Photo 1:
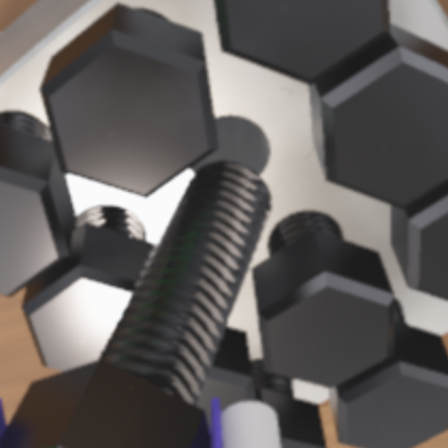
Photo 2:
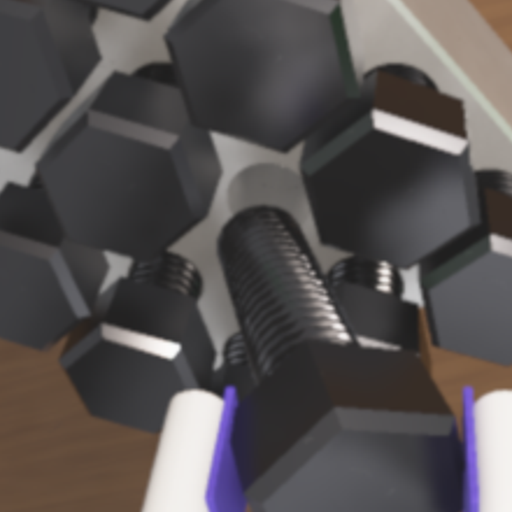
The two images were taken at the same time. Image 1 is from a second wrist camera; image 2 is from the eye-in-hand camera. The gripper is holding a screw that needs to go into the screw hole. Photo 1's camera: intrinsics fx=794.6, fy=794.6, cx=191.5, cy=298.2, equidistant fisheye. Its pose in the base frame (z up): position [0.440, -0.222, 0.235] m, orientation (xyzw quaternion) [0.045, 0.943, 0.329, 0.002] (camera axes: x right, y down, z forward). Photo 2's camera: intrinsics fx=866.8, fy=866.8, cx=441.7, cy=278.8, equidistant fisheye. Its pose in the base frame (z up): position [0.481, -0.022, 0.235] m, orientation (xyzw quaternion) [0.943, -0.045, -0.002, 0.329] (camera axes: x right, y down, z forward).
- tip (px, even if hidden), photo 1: (231, 194)
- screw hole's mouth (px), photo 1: (228, 152)
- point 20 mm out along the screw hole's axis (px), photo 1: (234, 194)
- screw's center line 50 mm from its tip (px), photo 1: (157, 358)
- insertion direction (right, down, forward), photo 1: [-0.03, -0.62, 0.78]
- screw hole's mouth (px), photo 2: (269, 200)
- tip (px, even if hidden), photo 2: (259, 243)
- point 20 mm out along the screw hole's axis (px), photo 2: (257, 249)
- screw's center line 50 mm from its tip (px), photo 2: (310, 369)
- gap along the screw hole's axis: 18 mm
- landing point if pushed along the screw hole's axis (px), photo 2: (270, 197)
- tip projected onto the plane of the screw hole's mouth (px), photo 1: (226, 155)
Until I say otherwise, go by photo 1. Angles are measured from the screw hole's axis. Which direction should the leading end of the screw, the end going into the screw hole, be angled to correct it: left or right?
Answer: left
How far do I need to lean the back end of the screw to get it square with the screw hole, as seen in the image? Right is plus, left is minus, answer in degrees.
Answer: 20.0°
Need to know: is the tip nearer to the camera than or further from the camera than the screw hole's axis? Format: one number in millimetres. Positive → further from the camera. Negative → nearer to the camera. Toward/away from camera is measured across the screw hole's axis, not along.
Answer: 1
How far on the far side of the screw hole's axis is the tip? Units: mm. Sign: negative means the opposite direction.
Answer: 1
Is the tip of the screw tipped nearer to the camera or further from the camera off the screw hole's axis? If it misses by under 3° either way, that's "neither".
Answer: nearer
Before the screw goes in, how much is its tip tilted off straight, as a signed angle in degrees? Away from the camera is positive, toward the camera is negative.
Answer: -5.1°
